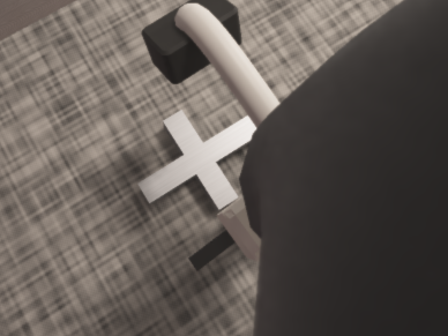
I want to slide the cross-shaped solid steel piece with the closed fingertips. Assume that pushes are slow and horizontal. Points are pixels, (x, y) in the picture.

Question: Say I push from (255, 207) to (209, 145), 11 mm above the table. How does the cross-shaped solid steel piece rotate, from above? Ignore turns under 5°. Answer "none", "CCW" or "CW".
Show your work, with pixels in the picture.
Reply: In the picture, it goes mostly up.
The center of mass is at (199, 160).
The push's line passes right of the center of mass.
Pushing up, right of the center of mass, turns it counterclockwise.
Answer: CCW
